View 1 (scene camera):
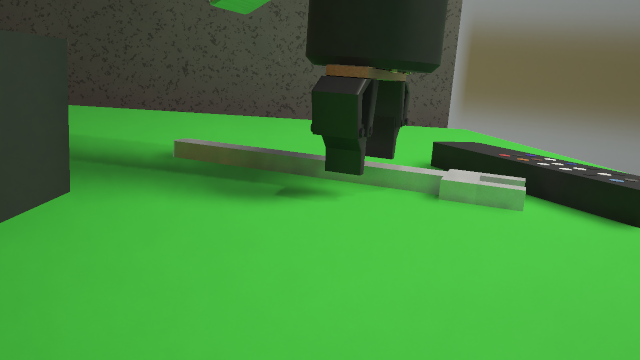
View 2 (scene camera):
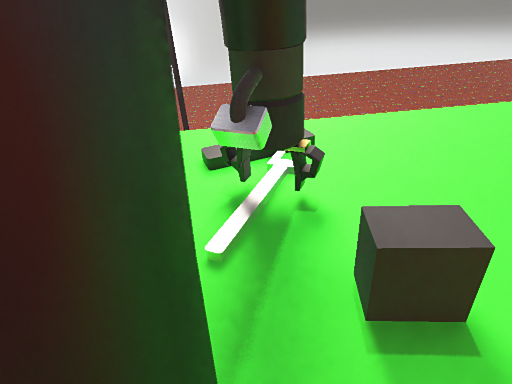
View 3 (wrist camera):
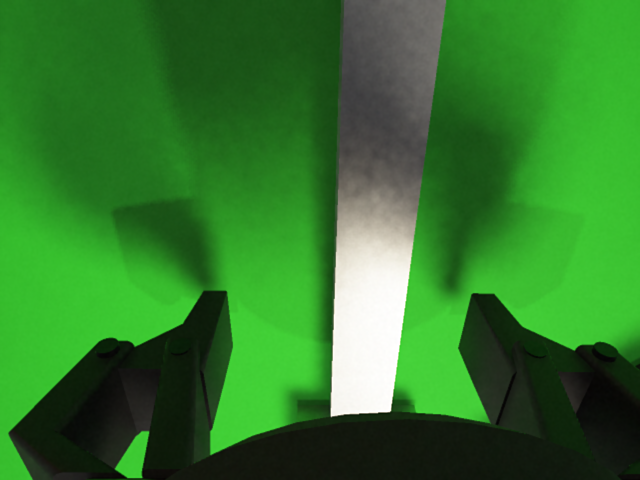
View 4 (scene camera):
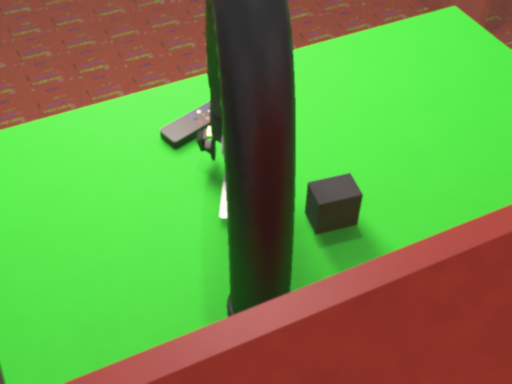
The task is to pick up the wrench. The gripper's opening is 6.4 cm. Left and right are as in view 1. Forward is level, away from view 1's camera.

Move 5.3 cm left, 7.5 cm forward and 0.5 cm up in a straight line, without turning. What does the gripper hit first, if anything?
Nothing
